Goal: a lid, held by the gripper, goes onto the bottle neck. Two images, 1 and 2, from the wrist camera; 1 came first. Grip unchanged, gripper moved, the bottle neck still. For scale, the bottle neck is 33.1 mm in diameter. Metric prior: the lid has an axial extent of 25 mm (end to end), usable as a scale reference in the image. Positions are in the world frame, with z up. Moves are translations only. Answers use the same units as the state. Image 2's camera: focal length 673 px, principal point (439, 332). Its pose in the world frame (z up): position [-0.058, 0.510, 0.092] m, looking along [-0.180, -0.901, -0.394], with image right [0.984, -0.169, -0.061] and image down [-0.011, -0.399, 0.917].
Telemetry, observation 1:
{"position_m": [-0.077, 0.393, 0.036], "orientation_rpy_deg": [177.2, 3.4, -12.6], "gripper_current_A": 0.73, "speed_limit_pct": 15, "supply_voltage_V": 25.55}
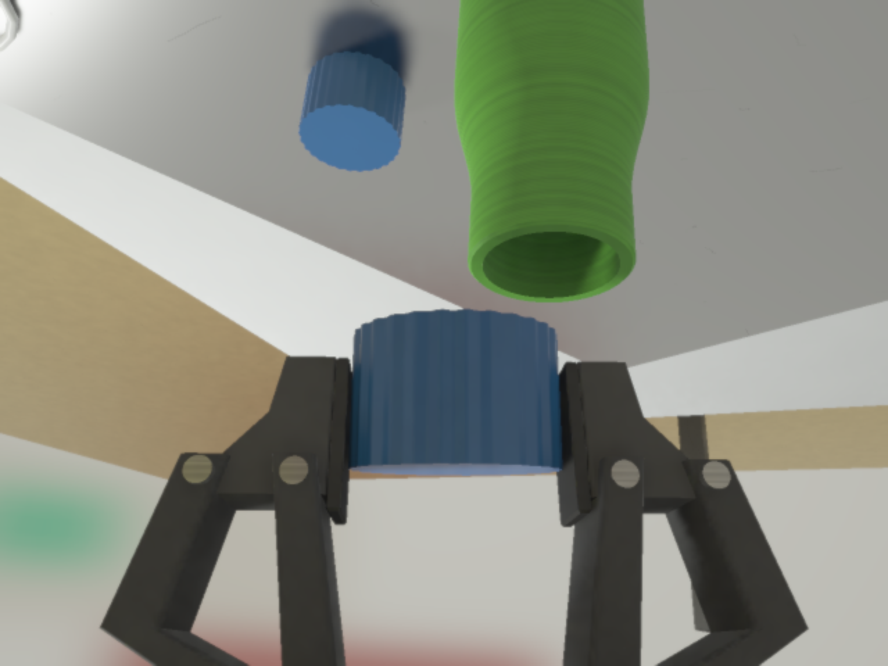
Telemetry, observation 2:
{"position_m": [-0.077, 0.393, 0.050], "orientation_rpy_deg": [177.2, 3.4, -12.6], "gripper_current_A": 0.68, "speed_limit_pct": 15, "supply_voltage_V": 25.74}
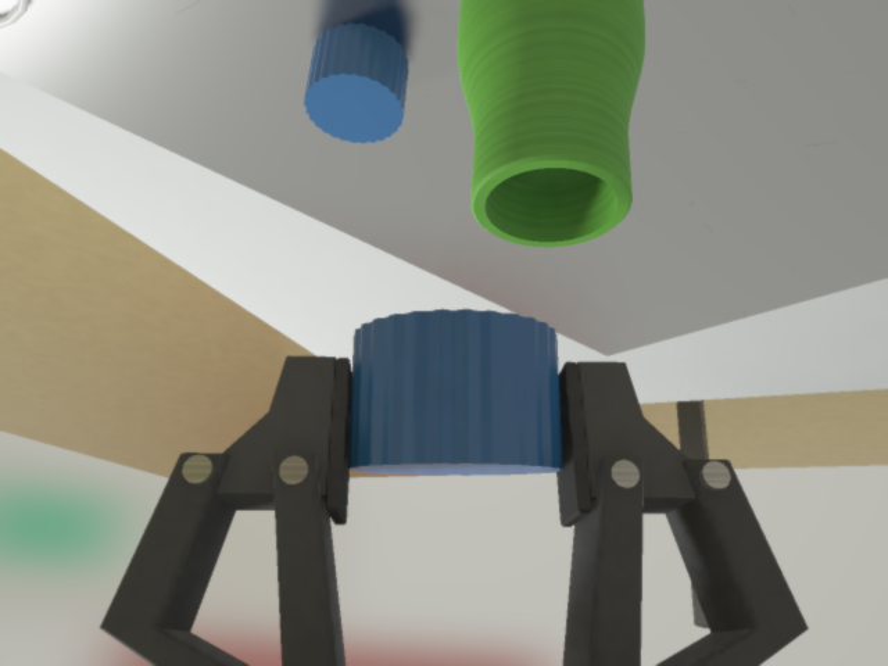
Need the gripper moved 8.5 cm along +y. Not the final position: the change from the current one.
[0.000, 0.085, 0.000]

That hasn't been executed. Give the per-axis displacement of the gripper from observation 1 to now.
[0.000, 0.000, 0.014]
